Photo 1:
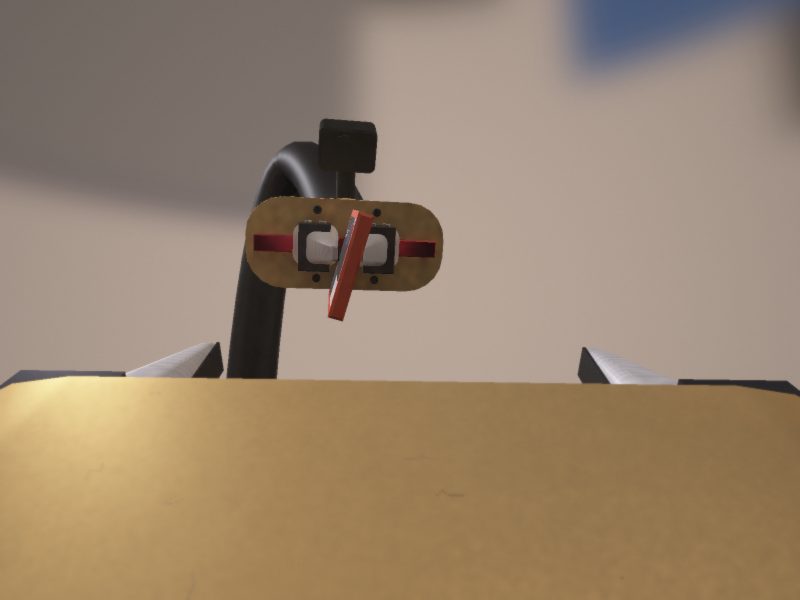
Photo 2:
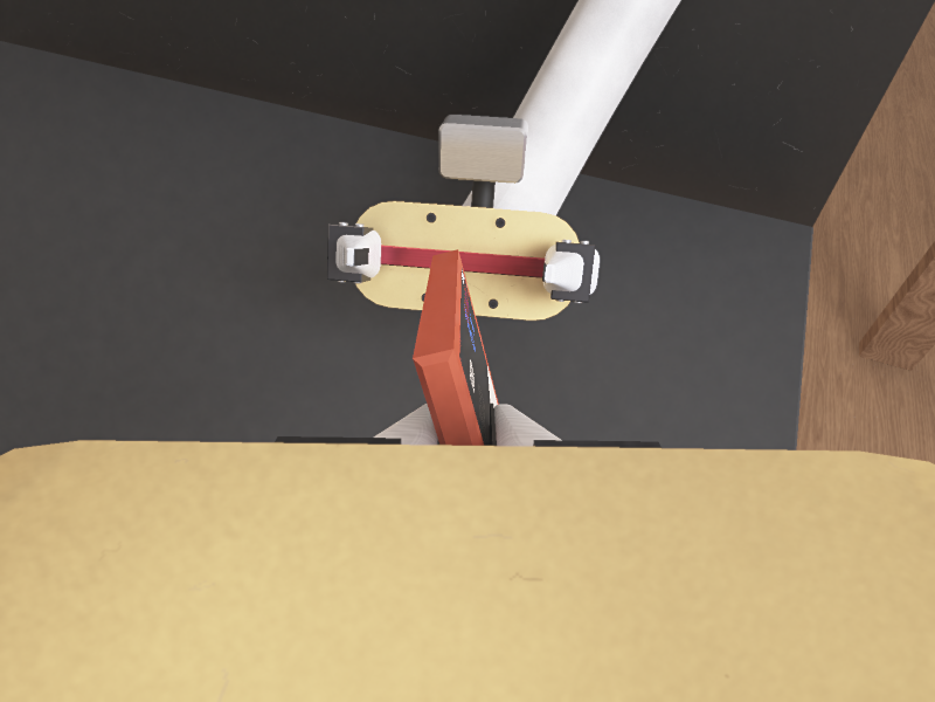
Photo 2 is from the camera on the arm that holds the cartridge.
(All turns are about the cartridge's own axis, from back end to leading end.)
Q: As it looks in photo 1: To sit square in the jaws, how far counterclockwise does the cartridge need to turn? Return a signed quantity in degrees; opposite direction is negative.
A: 15
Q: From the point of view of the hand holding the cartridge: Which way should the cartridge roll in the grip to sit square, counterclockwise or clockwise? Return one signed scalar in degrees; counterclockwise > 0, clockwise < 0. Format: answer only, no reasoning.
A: -15
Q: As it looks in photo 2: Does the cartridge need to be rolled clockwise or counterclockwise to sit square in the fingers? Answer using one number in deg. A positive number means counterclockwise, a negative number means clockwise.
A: -15
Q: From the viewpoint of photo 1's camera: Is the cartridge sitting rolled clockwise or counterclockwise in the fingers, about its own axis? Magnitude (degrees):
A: 15° clockwise
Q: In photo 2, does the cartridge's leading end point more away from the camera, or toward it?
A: Away
